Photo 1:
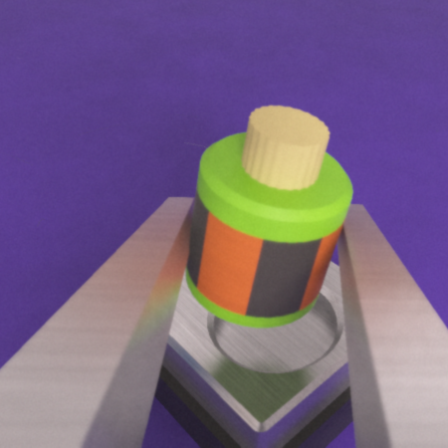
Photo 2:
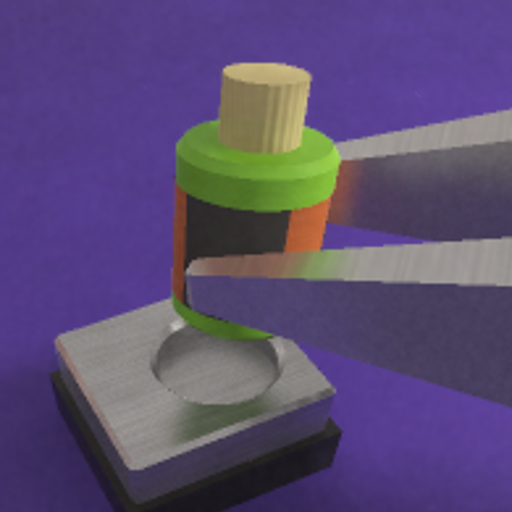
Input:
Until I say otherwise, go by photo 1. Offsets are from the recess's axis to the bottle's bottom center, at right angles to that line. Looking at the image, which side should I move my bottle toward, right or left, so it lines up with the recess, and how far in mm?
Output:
Right, 7.3 mm

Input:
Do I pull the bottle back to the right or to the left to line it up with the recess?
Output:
right

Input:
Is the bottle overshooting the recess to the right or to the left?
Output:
left

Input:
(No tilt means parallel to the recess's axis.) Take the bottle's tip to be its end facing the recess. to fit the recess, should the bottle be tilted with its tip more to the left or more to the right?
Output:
right

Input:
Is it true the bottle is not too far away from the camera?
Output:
Yes
